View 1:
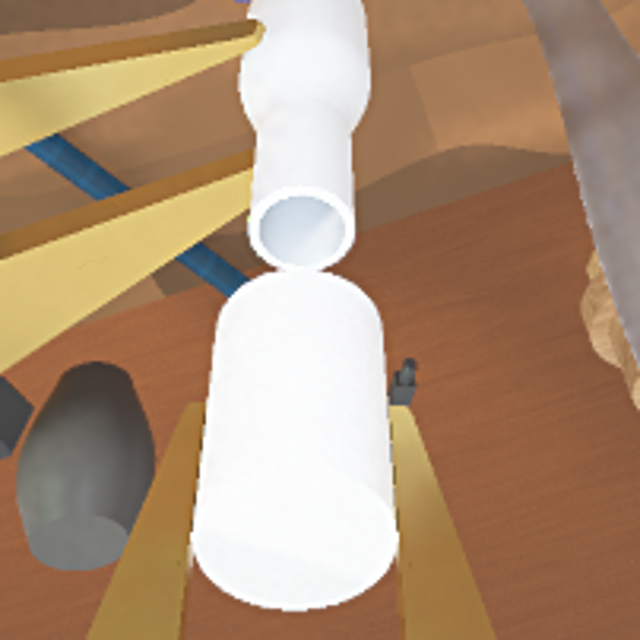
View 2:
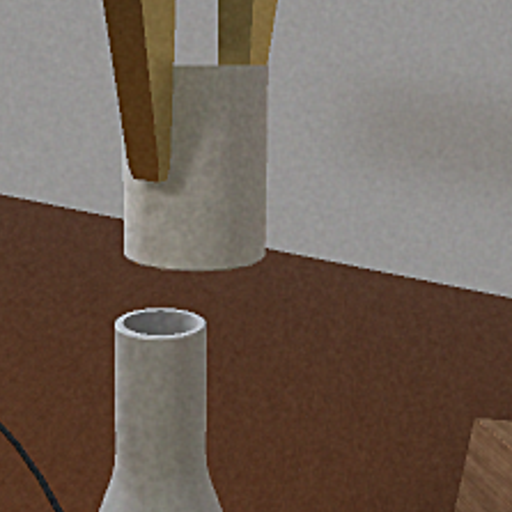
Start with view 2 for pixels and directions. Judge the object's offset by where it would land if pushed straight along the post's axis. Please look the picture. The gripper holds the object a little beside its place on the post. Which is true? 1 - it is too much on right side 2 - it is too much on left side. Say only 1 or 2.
1
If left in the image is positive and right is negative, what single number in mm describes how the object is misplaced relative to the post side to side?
-4 mm
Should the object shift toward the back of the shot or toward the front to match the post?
Toward the back
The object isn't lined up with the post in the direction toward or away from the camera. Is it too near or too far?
Too near
